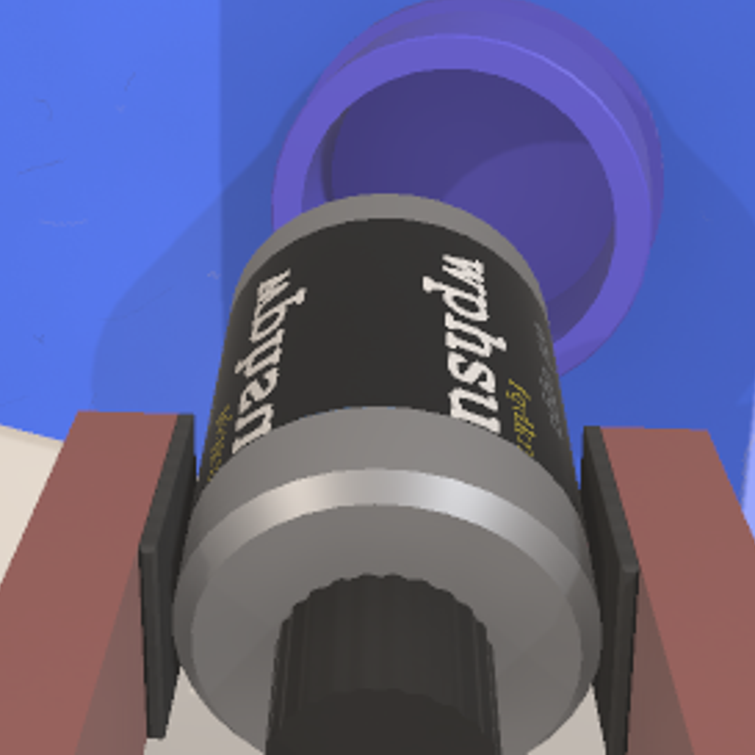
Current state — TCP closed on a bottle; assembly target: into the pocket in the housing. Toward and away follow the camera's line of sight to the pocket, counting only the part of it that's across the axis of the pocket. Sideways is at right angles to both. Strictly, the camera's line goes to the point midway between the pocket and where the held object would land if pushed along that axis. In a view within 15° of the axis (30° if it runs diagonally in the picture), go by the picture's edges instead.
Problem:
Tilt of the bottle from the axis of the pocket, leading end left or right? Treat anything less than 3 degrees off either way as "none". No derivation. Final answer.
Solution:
left

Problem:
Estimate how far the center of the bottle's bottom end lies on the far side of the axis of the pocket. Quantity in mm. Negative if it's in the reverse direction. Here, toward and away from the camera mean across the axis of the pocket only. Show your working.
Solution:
Leading end at (387, 322), pocket at (454, 222)
Gap along the axis ≈ 34.3 mm
Pushed straight in, it lands at (428, 236)
Its miss has a component of 23.1 px farther from the camera
Scale that way ≈ 6.46 px/mm
Offset = 23.1 / 6.46 = 3.6 mm
So: 3.6

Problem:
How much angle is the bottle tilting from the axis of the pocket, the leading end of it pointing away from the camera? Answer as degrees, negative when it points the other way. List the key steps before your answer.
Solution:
Leading end at (387, 322)
50 mm back along its center line: (384, 642)
If it were straight, that would be at (286, 532)
The difference has a component of 65.8 px farther from the camera
At about 9.73 px/mm, that's 65.8 / 9.73 = 6.8 mm
Its tail end leans asin(6.8 / 50) = 8° that way, so its leading end points closer to the camera
So: -8
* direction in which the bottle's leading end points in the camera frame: [0.08, -0.42, 0.90]
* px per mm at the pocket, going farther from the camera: 6.5
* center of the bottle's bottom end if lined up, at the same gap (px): (417, 307)
